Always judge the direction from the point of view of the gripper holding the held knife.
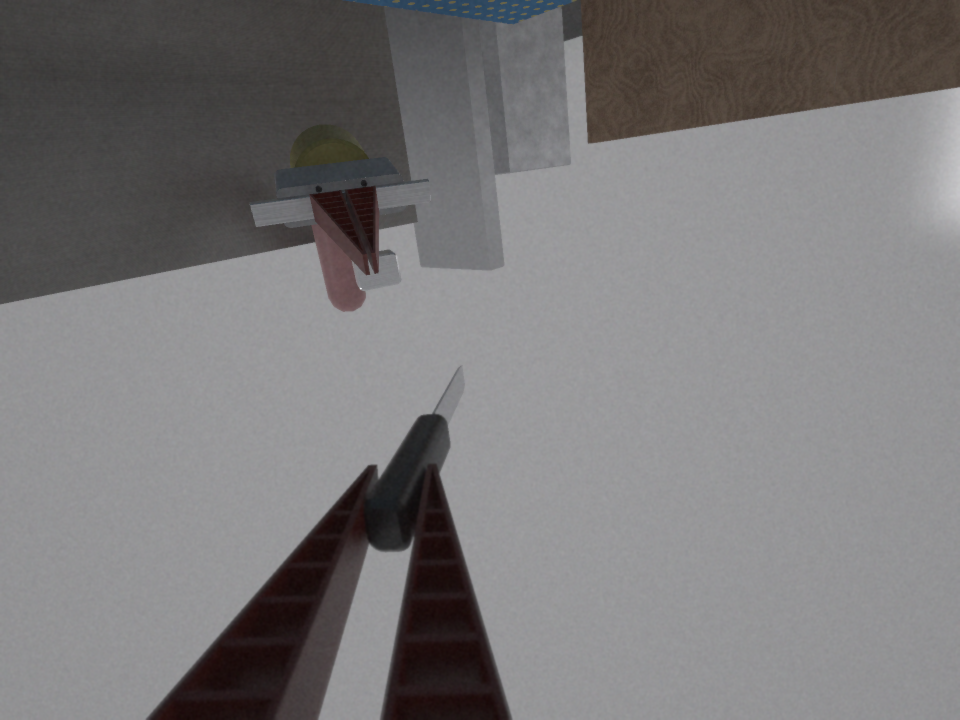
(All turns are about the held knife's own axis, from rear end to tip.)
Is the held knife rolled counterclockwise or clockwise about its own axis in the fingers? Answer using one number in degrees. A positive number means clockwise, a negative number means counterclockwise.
-7
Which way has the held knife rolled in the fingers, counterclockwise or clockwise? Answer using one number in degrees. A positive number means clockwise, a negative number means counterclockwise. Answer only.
-7
